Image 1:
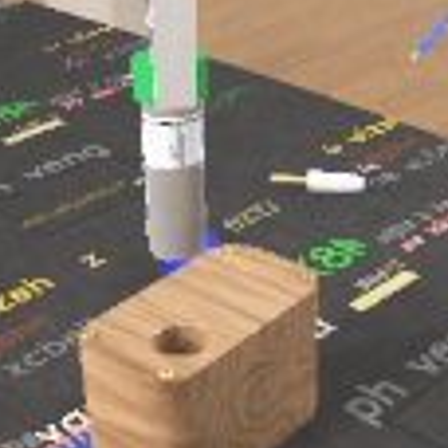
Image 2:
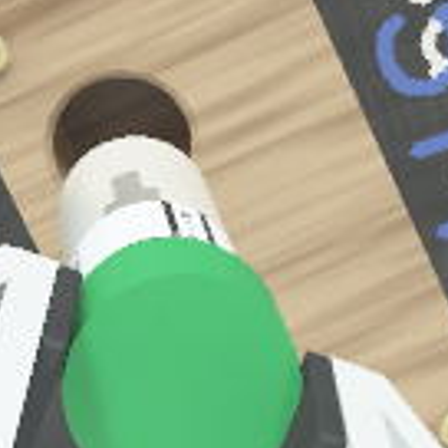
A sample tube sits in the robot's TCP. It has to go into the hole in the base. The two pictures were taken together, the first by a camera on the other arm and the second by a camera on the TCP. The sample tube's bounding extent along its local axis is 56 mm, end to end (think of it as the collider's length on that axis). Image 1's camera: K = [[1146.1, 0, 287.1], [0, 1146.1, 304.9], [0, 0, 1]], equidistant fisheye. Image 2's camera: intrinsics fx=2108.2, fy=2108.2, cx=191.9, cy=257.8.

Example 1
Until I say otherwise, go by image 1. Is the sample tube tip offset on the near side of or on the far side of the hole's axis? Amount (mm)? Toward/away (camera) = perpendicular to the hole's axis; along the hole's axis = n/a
1.7 mm to the far side

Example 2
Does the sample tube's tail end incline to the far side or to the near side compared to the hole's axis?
Far side
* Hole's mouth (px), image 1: [182, 338]
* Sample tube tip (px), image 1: [178, 250]
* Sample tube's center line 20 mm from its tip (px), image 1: [174, 183]
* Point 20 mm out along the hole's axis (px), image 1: [179, 279]
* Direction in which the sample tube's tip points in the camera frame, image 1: [0.01, 0.89, 0.46]
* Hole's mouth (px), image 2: [122, 147]
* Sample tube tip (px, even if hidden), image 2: [134, 208]
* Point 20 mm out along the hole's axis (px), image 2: [120, 184]
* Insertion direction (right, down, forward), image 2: [-0.02, -0.26, 0.97]
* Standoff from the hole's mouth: 28.3 mm
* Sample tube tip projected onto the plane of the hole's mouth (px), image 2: [135, 153]
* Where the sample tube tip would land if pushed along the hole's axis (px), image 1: [182, 334]

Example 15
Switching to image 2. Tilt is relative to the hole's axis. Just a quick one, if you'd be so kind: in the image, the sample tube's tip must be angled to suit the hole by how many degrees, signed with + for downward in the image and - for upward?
+1.6°

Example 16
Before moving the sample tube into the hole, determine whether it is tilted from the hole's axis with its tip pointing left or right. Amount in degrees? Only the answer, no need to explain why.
4.3 degrees left

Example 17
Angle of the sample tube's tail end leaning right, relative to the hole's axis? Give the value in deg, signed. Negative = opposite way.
4.3

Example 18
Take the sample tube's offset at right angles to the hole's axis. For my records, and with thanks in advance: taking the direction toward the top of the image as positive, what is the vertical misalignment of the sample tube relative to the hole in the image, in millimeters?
-0.8 mm

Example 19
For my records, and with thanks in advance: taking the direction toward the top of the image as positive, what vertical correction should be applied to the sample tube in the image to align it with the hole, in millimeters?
+0.8 mm
